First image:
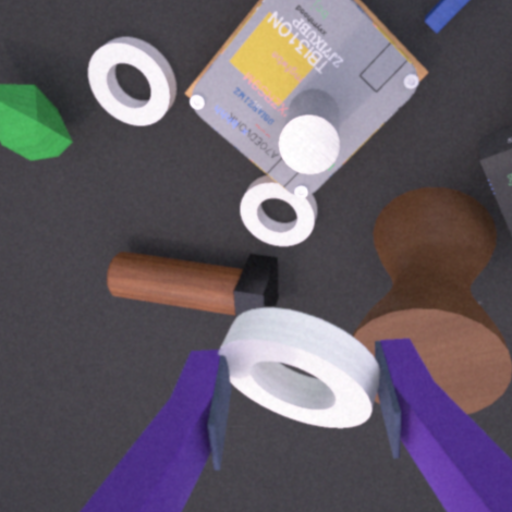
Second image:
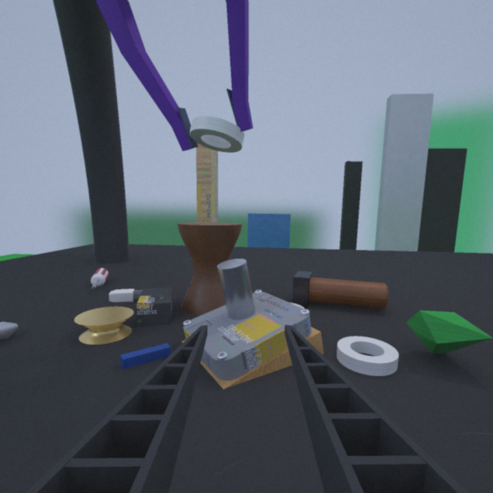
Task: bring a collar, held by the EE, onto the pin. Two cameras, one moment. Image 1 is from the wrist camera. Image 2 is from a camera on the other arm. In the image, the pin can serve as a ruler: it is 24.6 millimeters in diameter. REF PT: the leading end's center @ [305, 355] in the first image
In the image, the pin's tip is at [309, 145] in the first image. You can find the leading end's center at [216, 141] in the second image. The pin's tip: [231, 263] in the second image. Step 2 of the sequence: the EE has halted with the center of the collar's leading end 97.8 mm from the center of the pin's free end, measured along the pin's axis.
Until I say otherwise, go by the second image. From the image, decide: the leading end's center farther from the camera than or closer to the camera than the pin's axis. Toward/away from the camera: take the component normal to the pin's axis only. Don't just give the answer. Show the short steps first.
The second image: leading end at [216, 141], pin at [231, 263]
The first image: leading end at [305, 355], pin at [309, 145]
Let g be the gap along the axis, d the offset away from the second image's camera, and s the offset to the right in the second image
s ≈ 7.4 mm
In the second image it looks 101.9 mm out along the axis: 0.96 g + 0.29 d = 101.9
In the first image it looks 58.0 mm out along the axis: 0.31 g + 0.84 d + 0.45 s = 58.0
Solving: g = 97.3 mm, d = 29.2 mm
=> farther

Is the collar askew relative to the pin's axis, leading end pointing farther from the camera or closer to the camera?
closer

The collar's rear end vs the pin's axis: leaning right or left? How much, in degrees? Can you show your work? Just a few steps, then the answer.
Leading end at [216, 141]
10 mm back along its center line: [218, 130]
If it were straight, that would be at [213, 129]
The difference has a component of 4.8 px right
At about 1.21 px/mm, that's 4.8 / 1.21 = 4.0 mm
Its rear end leans asin(4.0 / 10) = 24° that way, so its leading end points left
=> 24° right

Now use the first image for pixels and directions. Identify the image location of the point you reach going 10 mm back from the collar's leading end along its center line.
[292, 386]

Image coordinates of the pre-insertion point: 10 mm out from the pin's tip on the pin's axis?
[308, 153]

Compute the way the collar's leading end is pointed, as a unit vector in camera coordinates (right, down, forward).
[0.32, -0.74, 0.58]

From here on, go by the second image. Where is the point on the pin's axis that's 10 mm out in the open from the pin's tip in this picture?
[229, 252]

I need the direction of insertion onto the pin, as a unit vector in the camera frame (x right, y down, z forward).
[0.18, 0.95, 0.27]

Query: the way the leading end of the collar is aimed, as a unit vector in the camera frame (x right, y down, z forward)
[-0.21, 0.98, 0.00]

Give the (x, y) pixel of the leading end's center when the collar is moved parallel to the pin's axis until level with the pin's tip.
[238, 253]

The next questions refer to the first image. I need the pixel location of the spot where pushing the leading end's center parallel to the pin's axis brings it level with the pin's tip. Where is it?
[316, 211]

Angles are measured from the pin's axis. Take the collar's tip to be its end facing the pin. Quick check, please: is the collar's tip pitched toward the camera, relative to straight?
Yes

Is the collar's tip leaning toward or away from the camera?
It's leaning toward the camera.
